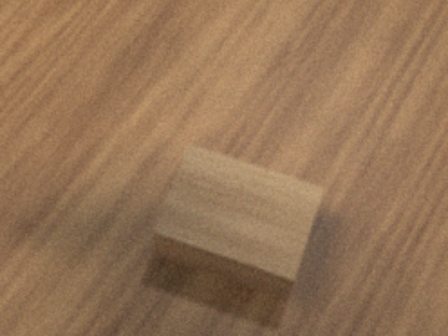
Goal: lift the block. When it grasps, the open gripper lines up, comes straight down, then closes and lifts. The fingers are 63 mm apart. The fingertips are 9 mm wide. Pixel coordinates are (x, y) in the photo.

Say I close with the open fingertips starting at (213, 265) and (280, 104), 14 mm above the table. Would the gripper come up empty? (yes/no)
no
